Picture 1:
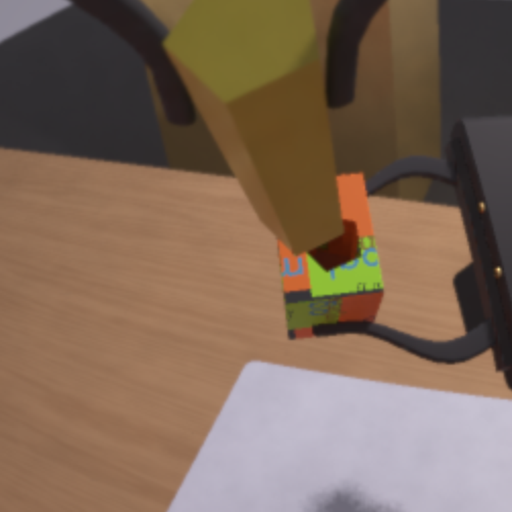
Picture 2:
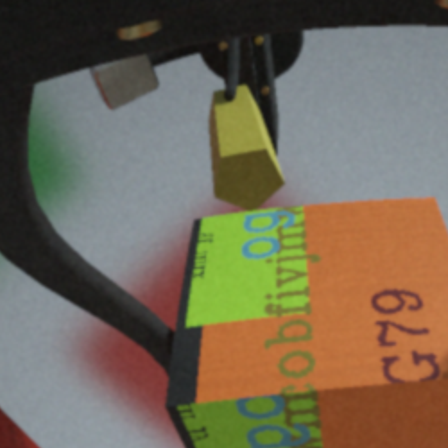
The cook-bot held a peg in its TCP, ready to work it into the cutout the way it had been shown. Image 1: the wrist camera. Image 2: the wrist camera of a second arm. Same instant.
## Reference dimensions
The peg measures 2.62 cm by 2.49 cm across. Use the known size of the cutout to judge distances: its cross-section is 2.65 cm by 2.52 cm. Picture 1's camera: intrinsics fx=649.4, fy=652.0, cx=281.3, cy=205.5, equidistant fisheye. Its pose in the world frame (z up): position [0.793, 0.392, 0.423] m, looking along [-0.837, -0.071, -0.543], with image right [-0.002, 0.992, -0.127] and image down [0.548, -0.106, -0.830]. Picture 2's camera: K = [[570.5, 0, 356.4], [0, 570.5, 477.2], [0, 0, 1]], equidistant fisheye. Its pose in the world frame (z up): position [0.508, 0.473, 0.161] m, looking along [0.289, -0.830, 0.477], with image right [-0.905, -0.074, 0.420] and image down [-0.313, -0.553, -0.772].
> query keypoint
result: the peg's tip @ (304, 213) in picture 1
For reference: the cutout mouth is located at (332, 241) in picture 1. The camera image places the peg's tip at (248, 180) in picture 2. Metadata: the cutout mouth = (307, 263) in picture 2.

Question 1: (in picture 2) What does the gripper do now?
Swing the peg's rear end 7 degrees to the right and 7 degrees nearer to the camera, pivoting on its leading end. Move the peg 18 mm to the right and 16 mm nearer to the camera. Then slide it straight in.
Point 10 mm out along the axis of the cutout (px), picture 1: (333, 232)
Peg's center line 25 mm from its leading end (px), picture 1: (295, 186)
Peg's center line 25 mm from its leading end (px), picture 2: (243, 156)
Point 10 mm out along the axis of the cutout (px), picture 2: (305, 240)
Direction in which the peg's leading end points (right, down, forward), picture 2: [0.23, 0.78, -0.57]
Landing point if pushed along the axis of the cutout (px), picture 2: (238, 311)
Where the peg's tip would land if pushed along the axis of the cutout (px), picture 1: (305, 290)
